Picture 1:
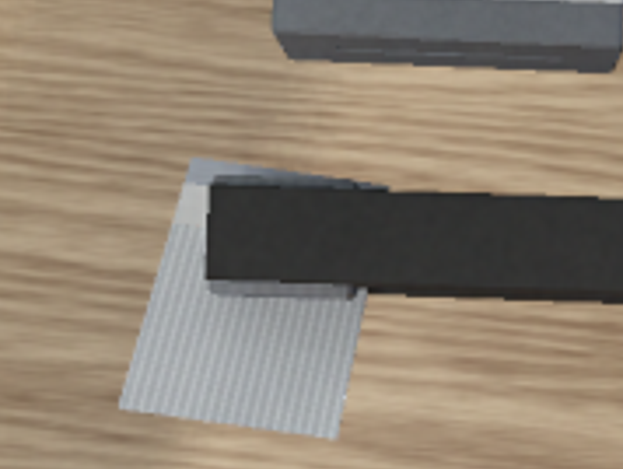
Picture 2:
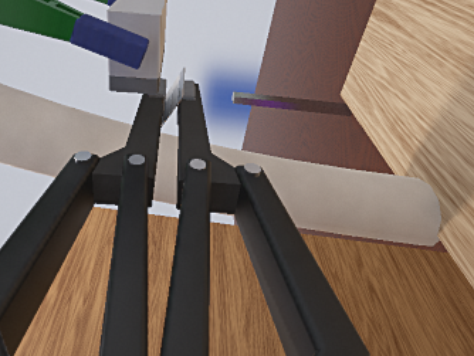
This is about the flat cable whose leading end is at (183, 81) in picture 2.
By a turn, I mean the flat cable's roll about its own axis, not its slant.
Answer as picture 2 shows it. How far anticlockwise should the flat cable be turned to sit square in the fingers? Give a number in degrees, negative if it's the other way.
+1.6
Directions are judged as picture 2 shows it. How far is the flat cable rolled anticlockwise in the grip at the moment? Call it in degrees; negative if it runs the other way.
-1.6
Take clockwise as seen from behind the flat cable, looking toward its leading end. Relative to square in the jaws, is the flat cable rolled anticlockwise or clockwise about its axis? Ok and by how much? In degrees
anticlockwise, 1.6 degrees
